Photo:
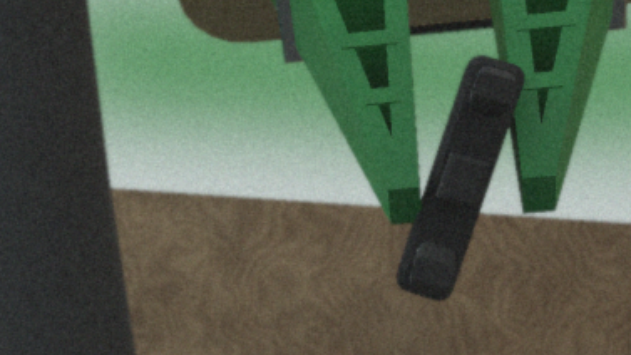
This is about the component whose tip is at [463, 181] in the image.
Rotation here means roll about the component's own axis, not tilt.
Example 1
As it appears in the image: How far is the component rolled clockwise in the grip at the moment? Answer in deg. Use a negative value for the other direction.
23
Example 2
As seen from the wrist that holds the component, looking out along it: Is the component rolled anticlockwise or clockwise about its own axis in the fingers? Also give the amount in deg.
anticlockwise, 23°
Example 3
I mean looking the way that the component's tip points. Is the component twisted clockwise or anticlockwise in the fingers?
anticlockwise
